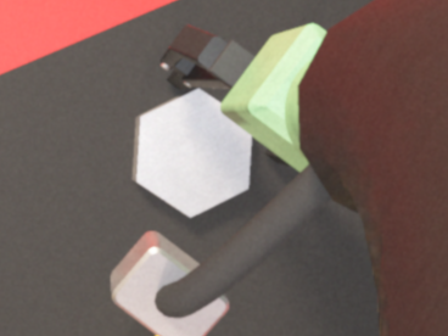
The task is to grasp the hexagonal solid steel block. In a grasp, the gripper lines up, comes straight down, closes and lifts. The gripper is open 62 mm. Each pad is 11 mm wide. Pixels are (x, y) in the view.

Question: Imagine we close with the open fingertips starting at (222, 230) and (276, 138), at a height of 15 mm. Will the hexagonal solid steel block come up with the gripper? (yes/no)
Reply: no
